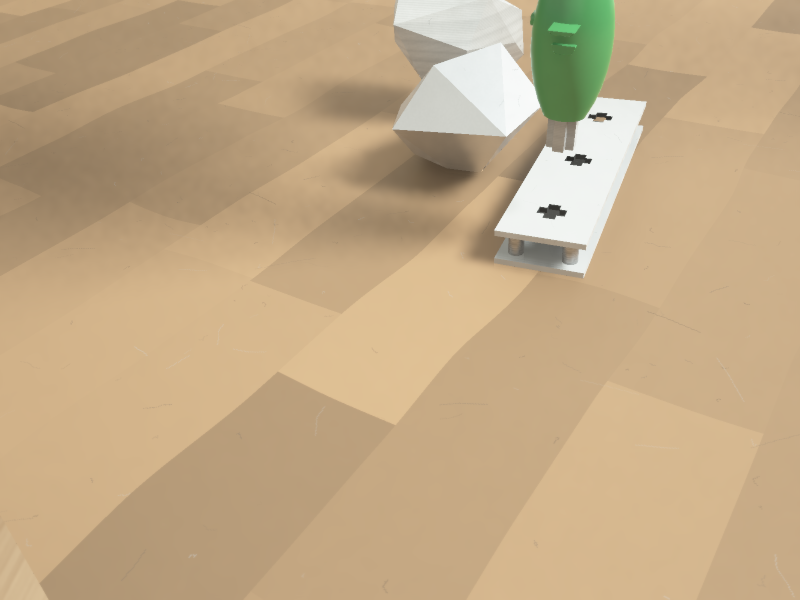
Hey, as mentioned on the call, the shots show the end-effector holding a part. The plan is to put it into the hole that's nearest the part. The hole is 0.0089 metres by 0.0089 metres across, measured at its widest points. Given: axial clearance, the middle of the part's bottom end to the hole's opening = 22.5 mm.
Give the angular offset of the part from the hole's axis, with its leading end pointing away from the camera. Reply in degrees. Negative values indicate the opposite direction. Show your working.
If it were straight, the part would be seen about 64° from end-on
It's seen about 64° from end-on
Its top leans 64 - 64 = 0°
Answer: 0
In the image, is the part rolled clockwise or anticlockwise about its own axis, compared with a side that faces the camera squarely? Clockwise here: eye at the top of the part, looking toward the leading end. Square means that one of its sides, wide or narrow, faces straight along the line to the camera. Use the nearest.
Clockwise
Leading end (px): (560, 146)
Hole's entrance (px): (551, 211)
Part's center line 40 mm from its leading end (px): (575, 9)
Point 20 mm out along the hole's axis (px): (555, 153)
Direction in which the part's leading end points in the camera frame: [0.03, 0.79, 0.61]
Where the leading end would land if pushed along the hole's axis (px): (556, 212)
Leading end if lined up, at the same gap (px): (555, 145)
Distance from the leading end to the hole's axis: 1.5 mm
